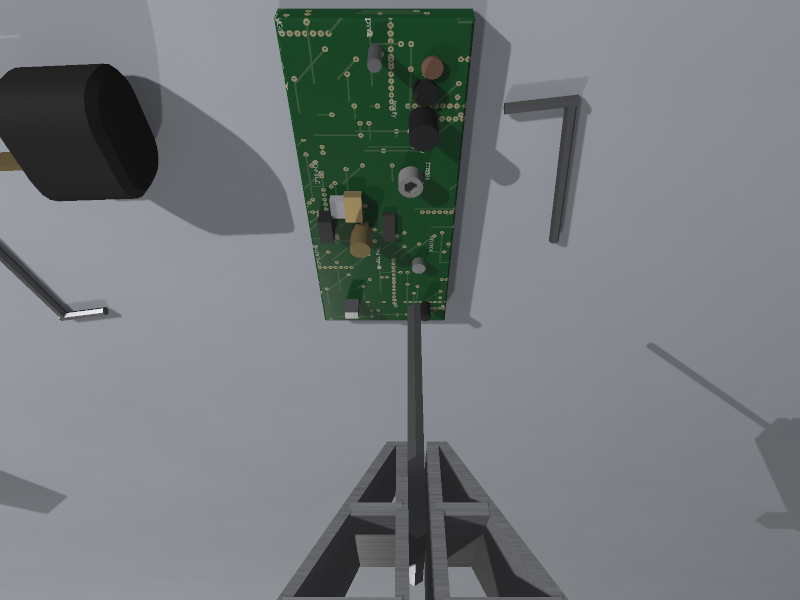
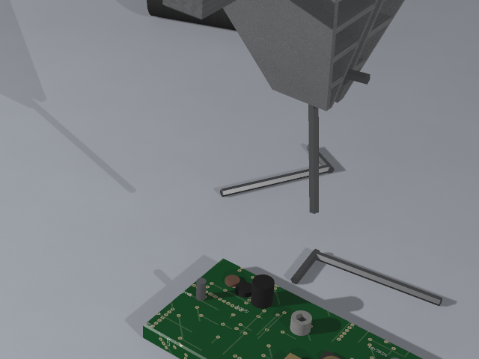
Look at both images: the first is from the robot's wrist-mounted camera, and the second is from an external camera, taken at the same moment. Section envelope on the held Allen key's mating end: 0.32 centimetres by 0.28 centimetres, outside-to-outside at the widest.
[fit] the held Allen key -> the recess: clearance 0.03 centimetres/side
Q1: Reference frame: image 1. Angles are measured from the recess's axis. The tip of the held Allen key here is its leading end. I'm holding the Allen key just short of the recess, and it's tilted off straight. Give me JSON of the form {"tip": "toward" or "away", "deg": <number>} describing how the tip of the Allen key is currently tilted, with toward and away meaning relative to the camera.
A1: {"tip": "away", "deg": 6}
